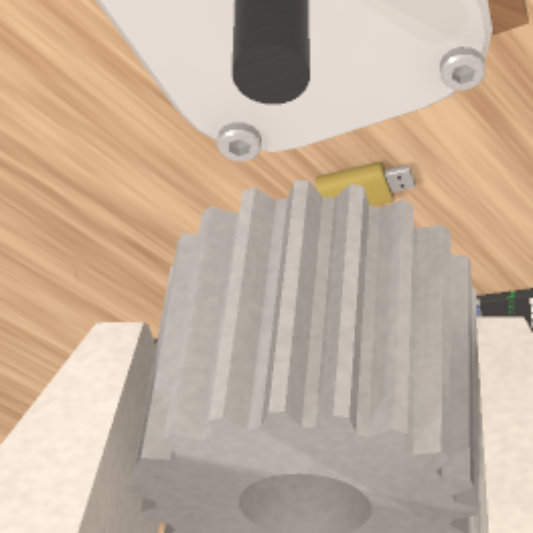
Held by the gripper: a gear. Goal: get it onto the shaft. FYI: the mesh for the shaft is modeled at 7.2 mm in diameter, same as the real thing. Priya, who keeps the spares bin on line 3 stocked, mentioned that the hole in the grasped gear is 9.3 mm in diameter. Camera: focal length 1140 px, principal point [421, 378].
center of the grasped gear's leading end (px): [324, 289]
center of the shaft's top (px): [271, 74]
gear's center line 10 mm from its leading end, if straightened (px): [326, 393]
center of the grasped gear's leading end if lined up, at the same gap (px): [268, 295]
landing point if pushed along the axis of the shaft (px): [318, 69]
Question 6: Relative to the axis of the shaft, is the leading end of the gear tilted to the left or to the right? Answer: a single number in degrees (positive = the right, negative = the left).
+5
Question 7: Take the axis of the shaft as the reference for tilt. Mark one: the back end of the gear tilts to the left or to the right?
left
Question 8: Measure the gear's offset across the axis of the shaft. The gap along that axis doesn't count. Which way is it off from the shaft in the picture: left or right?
Right
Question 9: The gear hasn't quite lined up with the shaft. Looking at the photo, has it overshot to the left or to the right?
It has overshot to the right.
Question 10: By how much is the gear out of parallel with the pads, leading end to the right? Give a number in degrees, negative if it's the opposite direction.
+1
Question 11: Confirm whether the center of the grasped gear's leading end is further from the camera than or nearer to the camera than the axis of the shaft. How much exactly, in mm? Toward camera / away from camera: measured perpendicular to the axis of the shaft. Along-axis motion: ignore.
nearer, 0.8 mm
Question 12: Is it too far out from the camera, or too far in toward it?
Too far in toward the camera, 0.8 mm.
